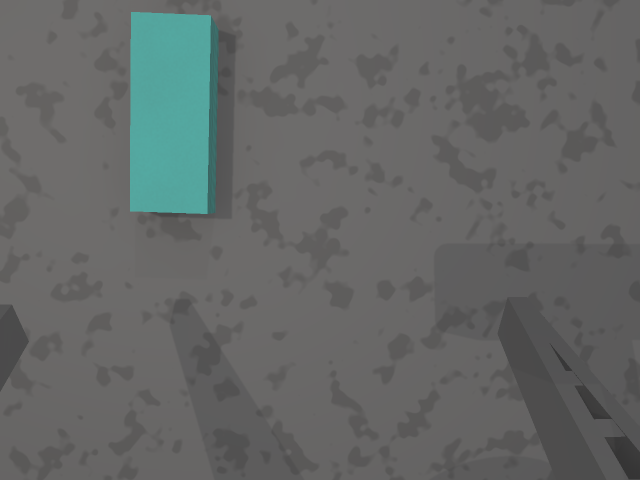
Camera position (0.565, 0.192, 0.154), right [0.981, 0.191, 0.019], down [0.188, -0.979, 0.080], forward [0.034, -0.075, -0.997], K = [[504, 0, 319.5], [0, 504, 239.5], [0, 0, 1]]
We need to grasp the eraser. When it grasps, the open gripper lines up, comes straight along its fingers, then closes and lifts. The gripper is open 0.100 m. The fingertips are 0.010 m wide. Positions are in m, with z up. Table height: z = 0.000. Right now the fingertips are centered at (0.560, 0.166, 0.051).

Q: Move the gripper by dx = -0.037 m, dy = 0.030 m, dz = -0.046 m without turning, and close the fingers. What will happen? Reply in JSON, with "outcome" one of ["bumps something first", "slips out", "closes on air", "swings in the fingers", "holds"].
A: {"outcome": "holds"}

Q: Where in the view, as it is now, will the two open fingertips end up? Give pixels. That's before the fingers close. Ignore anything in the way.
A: (0, 161) and (344, 158)

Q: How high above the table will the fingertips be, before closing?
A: 0.005 m
